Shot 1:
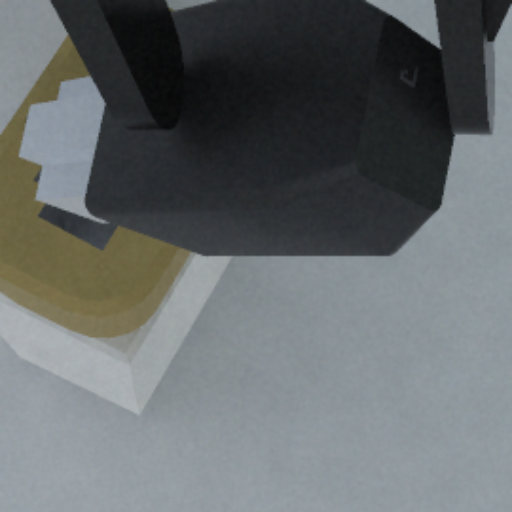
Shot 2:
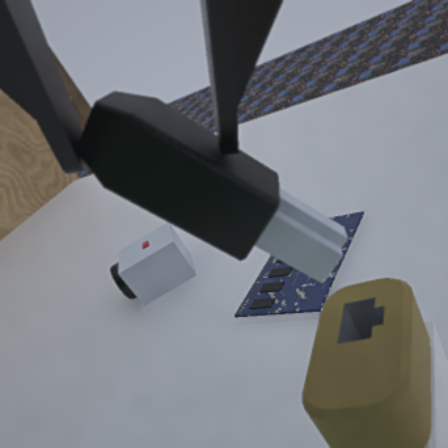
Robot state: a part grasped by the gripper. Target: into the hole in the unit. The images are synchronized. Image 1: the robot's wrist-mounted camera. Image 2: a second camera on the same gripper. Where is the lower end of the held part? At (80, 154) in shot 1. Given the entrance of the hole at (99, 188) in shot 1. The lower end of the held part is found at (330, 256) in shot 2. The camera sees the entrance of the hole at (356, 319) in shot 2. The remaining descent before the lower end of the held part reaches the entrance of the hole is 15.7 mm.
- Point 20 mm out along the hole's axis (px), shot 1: (87, 124)
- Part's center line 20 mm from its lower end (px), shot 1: (201, 140)
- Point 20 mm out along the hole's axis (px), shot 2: (320, 243)
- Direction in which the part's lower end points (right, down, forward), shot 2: [0.84, 0.43, 0.32]
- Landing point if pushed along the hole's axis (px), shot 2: (357, 314)
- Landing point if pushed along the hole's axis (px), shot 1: (91, 200)
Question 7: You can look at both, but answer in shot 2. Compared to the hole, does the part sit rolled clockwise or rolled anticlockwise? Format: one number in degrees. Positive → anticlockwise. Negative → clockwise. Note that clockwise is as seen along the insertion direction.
18
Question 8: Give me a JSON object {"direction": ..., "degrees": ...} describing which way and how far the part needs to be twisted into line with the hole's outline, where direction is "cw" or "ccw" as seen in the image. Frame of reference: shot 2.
{"direction": "cw", "degrees": 18}
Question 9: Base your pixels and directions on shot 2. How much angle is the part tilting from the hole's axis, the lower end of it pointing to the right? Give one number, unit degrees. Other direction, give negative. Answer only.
32
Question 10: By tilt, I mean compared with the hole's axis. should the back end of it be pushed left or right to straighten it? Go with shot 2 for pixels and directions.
right
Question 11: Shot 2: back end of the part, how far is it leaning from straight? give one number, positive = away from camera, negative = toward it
+8°
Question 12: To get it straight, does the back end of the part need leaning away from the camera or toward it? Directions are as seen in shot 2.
Toward the camera
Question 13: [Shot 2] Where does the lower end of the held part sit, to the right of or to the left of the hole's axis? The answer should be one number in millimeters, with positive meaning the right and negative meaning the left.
1
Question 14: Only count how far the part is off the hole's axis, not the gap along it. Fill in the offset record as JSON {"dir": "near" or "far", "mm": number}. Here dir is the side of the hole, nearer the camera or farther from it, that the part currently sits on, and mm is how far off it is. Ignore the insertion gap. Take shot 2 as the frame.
{"dir": "far", "mm": 2}
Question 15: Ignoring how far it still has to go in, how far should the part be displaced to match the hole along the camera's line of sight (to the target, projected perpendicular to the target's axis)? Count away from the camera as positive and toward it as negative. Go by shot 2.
-2 mm
